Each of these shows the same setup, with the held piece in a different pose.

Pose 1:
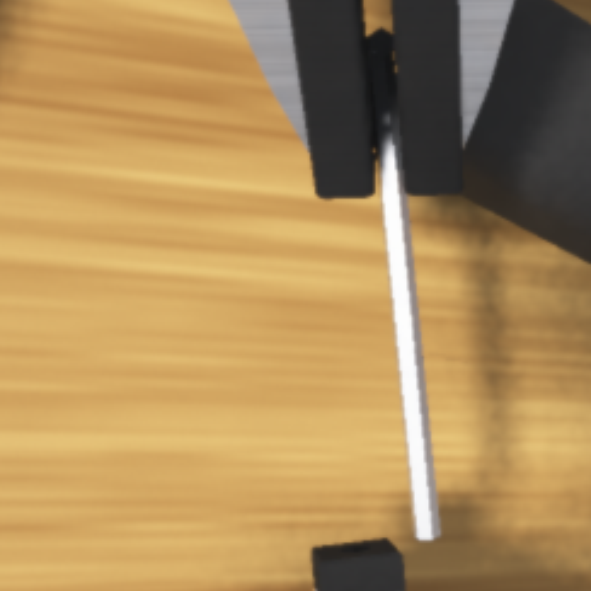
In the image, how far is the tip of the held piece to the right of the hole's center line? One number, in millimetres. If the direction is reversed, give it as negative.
8.6

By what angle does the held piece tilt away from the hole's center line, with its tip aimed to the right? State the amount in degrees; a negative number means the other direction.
1

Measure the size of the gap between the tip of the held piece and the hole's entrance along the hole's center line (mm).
0.2 mm

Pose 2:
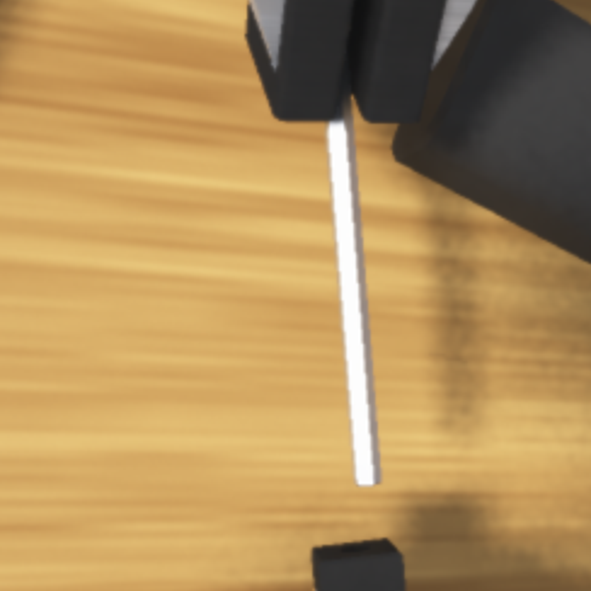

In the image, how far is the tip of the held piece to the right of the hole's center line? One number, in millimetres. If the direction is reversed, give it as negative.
2.0

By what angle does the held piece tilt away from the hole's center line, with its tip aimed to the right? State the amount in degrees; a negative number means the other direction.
0

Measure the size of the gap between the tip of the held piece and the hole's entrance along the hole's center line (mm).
8.1 mm

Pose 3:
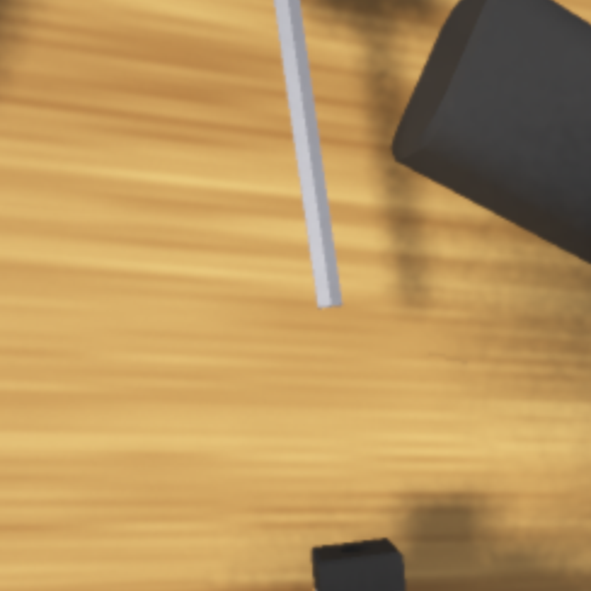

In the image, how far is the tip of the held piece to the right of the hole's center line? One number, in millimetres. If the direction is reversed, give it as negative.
-0.6

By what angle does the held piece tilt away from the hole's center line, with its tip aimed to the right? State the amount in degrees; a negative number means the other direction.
3

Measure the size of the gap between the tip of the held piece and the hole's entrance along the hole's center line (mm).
28.7 mm

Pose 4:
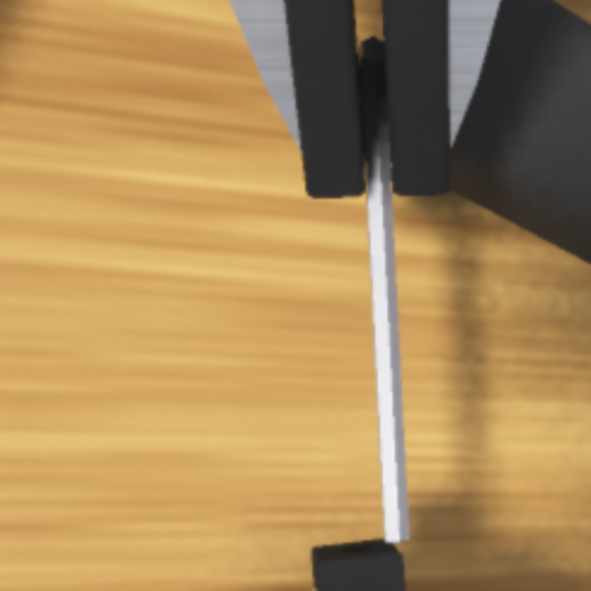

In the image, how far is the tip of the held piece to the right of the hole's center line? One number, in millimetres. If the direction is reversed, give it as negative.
4.9

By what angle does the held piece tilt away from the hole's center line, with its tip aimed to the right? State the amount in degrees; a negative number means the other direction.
-2

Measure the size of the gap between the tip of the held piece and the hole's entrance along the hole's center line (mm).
0.2 mm
